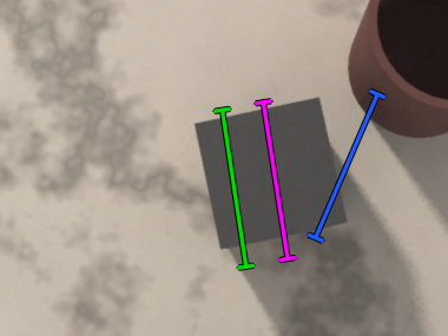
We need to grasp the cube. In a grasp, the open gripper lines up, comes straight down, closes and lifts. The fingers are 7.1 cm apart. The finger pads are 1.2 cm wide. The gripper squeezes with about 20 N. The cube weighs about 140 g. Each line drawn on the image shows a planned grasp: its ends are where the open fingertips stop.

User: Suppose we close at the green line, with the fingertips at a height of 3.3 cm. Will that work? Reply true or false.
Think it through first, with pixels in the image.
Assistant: Open fingertips: (222, 110) and (246, 266)
Way in: clear.
The fingers overlap it by 2.2 cm from their tips.
Width at the pads: 5.4 cm
Once gripped, the pads press on it head-on.
Weight: about 140 g
Center of mass: (270, 178), 1.7 cm horizontally from the middle of where it's gripped
The pads can hold that.
Answer: true
